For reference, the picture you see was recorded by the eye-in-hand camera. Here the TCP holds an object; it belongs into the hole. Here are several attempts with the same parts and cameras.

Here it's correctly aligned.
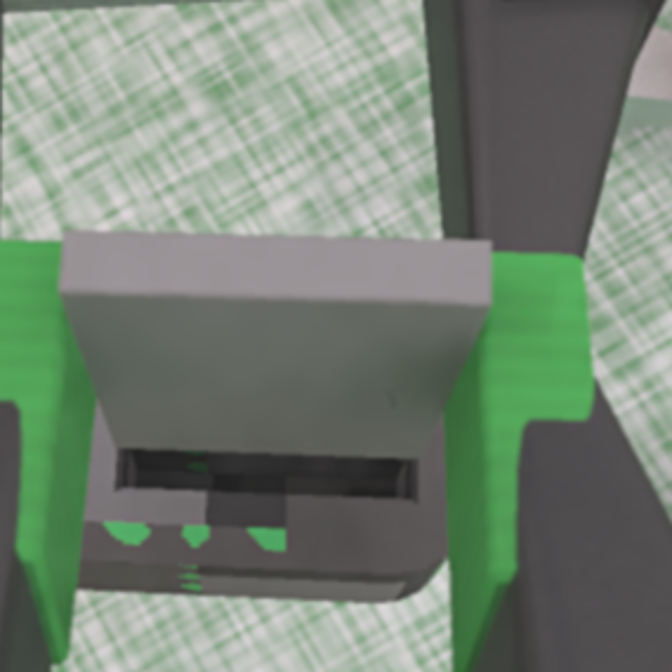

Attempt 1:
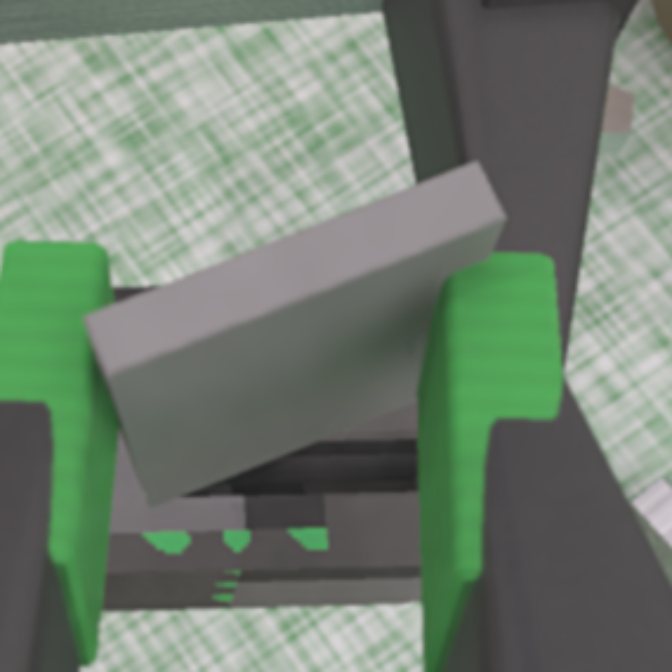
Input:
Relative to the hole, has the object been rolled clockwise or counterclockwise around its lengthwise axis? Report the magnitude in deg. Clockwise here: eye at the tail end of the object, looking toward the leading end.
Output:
19.9 degrees counterclockwise

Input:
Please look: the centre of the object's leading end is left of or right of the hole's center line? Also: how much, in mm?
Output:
3 mm left

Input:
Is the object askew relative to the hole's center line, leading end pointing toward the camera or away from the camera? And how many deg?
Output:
4.1 degrees away

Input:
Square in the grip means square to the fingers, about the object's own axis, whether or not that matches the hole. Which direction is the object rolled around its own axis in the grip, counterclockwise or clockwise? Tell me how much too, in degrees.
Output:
24.8 degrees counterclockwise
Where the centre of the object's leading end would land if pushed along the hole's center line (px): [269, 472]
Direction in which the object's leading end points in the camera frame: [0.06, 0.25, 0.97]
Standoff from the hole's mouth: 12 mm

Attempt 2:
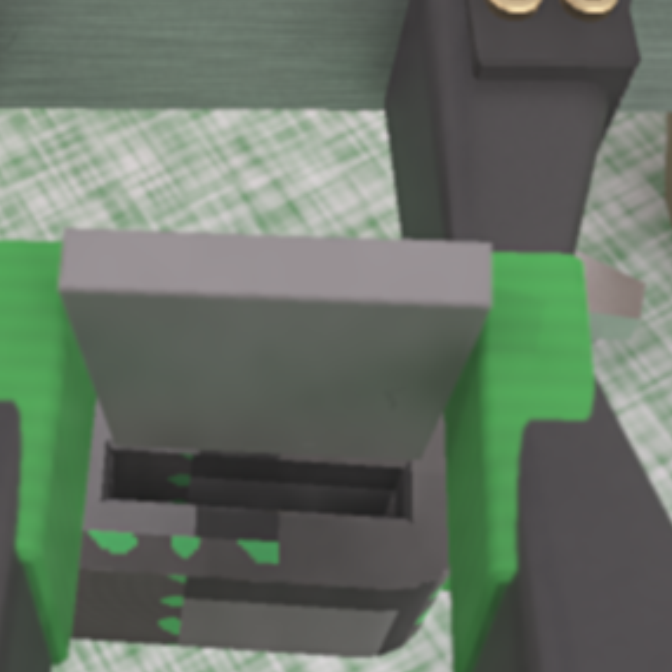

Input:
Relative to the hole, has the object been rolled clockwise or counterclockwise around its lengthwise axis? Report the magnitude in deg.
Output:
0.6 degrees clockwise

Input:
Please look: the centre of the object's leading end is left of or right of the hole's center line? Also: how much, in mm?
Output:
0 mm

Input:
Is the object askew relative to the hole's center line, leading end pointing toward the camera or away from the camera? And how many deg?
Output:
13.6 degrees away

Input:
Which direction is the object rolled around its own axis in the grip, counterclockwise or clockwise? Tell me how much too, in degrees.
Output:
0.6 degrees clockwise
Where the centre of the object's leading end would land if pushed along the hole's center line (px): [257, 479]
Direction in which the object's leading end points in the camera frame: [0.06, 0.25, 0.97]
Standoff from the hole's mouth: 9 mm

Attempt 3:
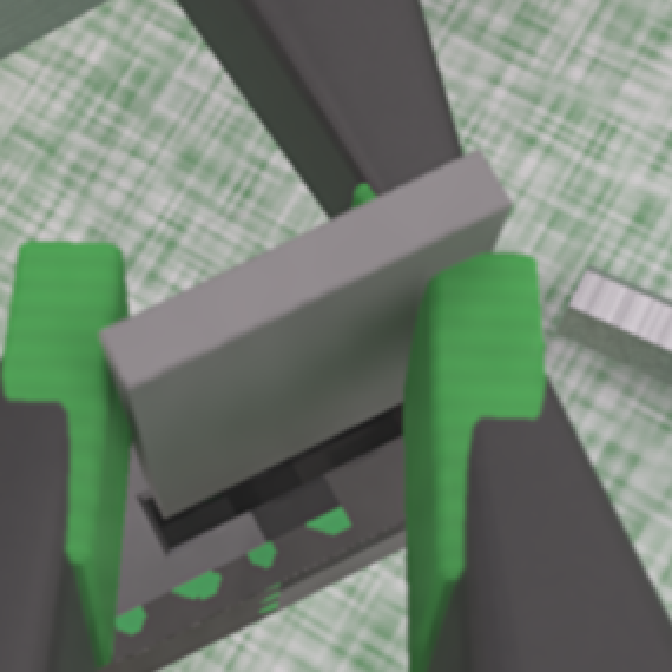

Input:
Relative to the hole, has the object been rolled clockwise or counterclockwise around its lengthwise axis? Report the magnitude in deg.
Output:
0.0 degrees

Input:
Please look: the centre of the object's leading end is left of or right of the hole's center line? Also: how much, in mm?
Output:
0 mm

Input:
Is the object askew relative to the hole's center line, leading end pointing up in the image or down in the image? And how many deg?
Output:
0.0 degrees

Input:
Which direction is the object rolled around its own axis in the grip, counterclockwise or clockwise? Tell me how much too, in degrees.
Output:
29.1 degrees counterclockwise
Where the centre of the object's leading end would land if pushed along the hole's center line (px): [287, 456]
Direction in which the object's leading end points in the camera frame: [0.06, 0.25, 0.97]

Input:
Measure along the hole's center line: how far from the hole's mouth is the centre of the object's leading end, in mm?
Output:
Unclear from nearly end-on: about 4 to 18 mm. A side view would settle it.

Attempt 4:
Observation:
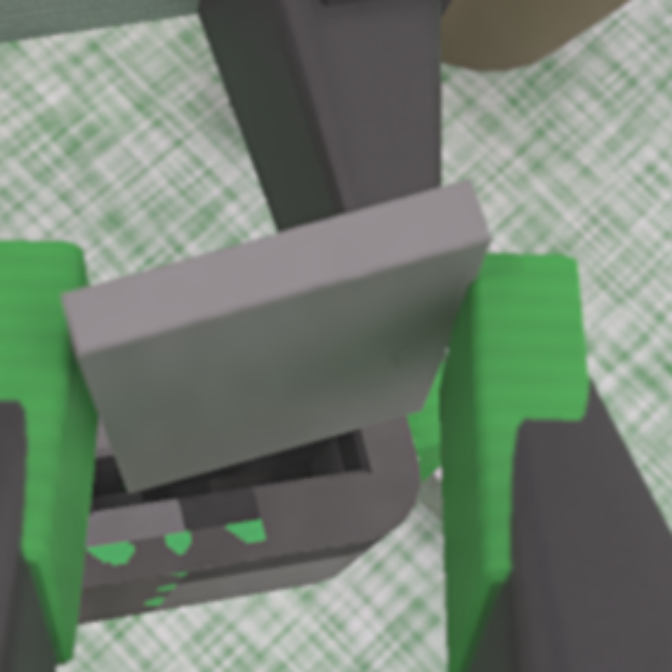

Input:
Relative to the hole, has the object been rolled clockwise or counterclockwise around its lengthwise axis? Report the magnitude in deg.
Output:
3.7 degrees counterclockwise

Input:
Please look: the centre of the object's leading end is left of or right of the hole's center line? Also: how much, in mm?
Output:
0 mm

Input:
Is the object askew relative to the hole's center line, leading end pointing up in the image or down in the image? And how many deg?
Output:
3.8 degrees up

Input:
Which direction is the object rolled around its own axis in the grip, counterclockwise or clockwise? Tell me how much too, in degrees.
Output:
18.5 degrees counterclockwise
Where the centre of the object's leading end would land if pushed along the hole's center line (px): [228, 482]
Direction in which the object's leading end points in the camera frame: [0.06, 0.25, 0.97]
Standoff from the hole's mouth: 15 mm
